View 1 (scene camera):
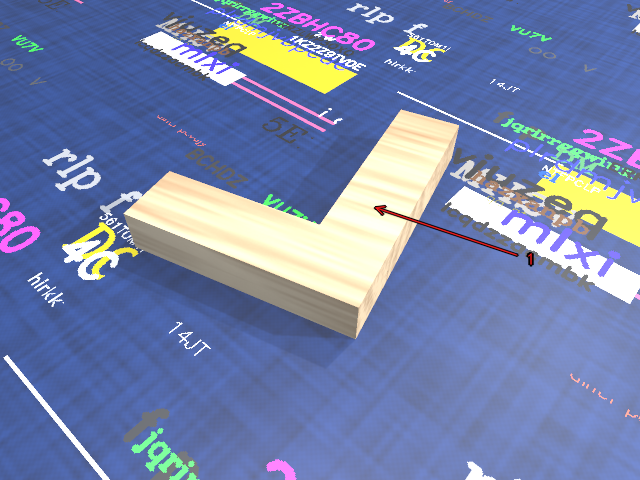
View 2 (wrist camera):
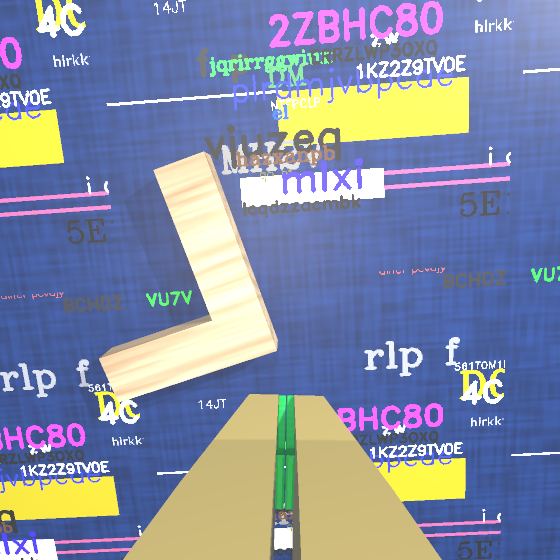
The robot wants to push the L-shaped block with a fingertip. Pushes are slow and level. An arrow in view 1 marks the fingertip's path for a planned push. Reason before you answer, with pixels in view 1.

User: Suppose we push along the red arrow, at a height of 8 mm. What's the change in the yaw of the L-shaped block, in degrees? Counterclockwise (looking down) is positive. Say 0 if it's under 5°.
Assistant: Center of mass: (324, 217)
Path: (517, 255) to (376, 207)
Looking along the push, its line passes 16 mm right of the center of mass.
Pushing on the right turns it counterclockwise.
Answer: 9
